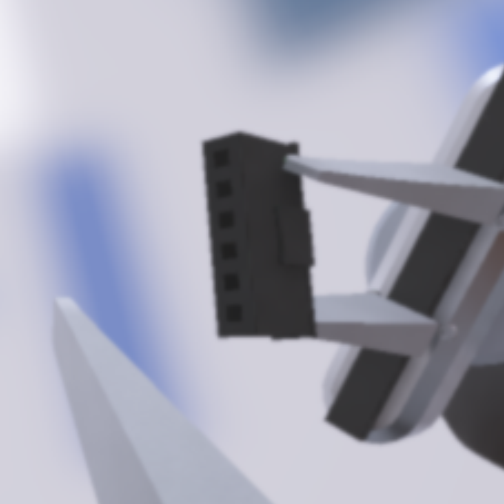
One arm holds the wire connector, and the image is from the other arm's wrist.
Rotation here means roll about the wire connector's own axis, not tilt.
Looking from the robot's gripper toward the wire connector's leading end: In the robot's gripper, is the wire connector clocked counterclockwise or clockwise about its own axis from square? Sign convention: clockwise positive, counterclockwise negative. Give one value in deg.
32
